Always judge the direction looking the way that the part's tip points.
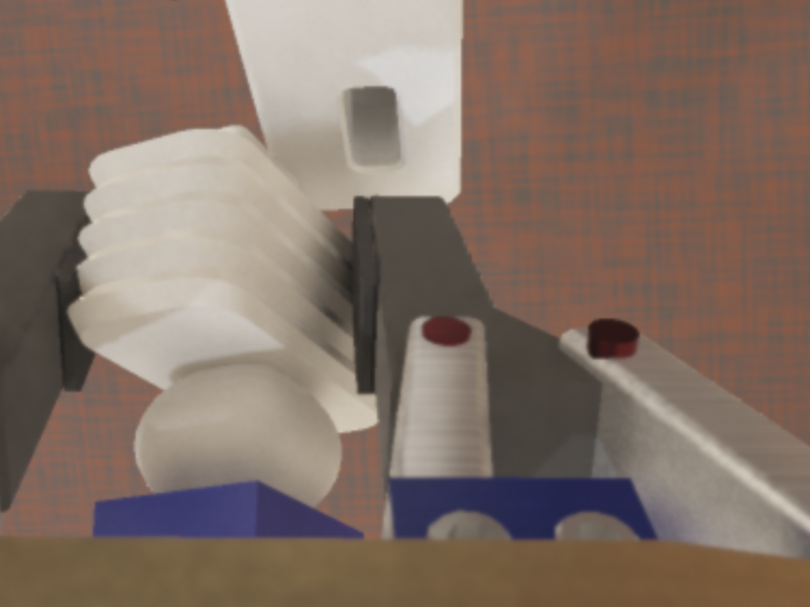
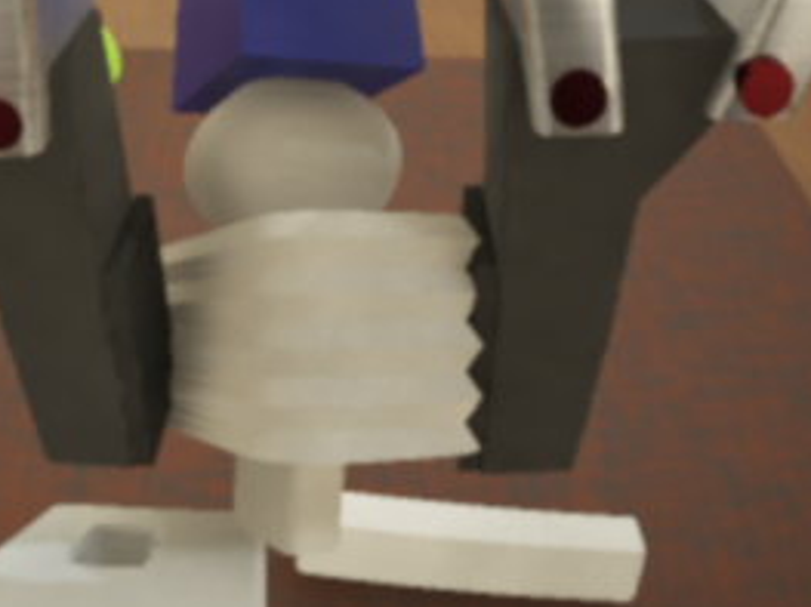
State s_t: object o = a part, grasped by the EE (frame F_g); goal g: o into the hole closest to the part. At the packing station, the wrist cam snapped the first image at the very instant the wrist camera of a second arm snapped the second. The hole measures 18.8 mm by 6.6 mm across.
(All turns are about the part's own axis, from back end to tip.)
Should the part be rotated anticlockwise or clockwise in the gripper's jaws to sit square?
Clockwise

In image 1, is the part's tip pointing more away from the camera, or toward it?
Away
